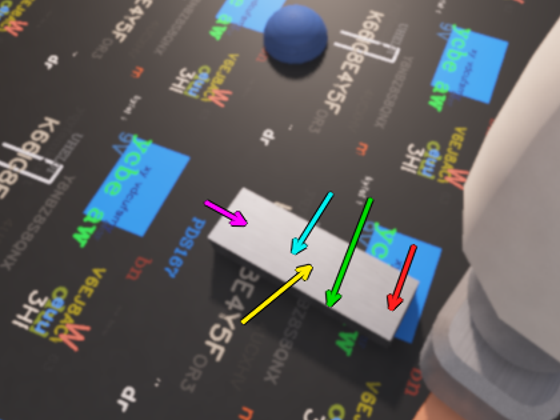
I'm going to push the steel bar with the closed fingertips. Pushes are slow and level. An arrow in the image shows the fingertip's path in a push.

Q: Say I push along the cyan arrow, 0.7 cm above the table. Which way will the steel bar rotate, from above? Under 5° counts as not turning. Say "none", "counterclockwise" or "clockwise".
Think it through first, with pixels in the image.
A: The push goes from (330, 194) to (294, 251).
In the image, it goes mostly down.
The center of mass is at (312, 265).
The push's line passes left of the center of mass.
Pushing down, left of the center of mass, turns it counterclockwise.
Answer: counterclockwise
